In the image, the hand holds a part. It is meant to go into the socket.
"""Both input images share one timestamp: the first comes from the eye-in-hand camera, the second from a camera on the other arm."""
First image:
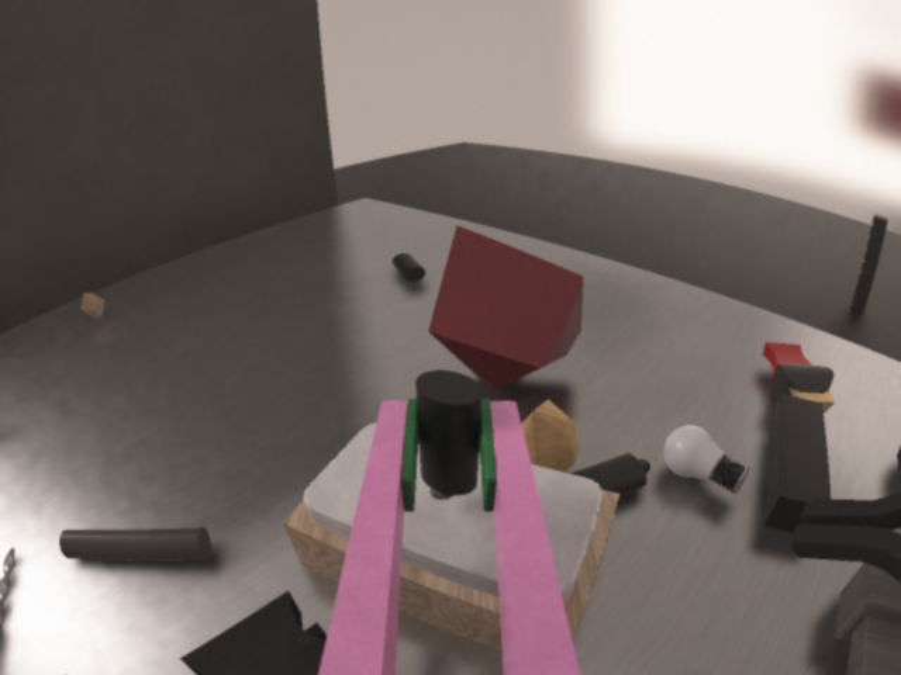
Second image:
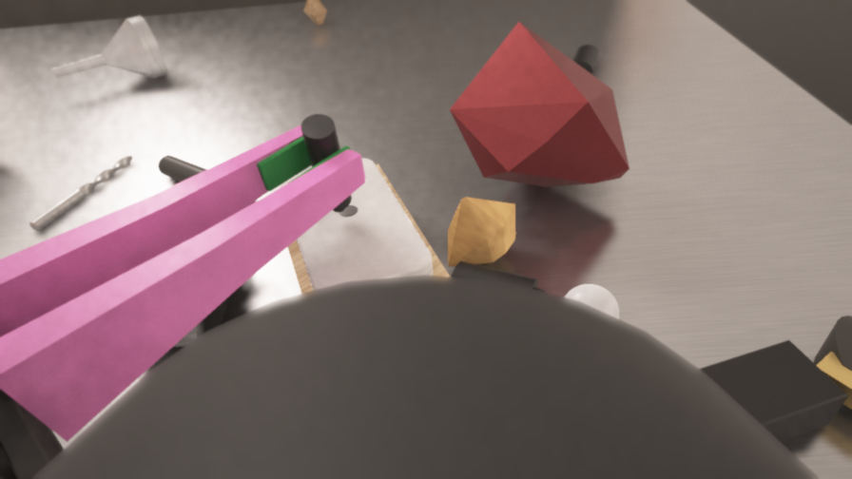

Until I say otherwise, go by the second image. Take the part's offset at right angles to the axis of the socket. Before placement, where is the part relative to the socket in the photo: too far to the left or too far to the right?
It's too far to the left.

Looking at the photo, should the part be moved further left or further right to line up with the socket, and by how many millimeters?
Further right, 3.2 mm

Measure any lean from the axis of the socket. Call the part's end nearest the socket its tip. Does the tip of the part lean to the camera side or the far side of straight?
It leans to the far side, by 5°.

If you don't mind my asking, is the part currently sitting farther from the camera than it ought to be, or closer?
closer

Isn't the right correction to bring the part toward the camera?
No
